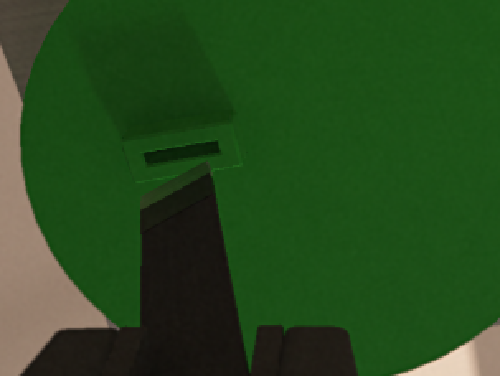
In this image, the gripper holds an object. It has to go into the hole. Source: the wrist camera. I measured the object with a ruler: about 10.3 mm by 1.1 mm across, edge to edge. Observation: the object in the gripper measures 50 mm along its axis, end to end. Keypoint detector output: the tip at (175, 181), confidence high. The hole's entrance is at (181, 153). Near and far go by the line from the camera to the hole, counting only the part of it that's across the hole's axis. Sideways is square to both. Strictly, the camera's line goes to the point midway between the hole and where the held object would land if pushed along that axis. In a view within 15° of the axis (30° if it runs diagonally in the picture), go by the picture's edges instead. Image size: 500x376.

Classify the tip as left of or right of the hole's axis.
Right

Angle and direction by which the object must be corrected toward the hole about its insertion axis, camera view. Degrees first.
14° clockwise

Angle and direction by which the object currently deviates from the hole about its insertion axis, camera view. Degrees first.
14° counterclockwise

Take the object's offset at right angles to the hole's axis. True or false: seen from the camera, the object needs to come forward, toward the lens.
True

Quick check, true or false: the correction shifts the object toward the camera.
True

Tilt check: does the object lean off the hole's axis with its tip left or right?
Left

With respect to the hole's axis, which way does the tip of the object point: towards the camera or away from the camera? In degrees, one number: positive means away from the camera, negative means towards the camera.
11

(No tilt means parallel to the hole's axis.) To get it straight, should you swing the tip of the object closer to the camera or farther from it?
closer
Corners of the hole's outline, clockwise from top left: (142, 153), (216, 141), (220, 153), (146, 165)
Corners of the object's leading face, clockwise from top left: (140, 196), (206, 160), (210, 166), (144, 202)
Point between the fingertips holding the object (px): (205, 345)
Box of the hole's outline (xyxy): [142, 141, 220, 165]
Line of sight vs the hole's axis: 32°
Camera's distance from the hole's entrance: 10.9 cm
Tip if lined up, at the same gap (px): (173, 169)
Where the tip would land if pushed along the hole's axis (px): (183, 164)
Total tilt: 17°
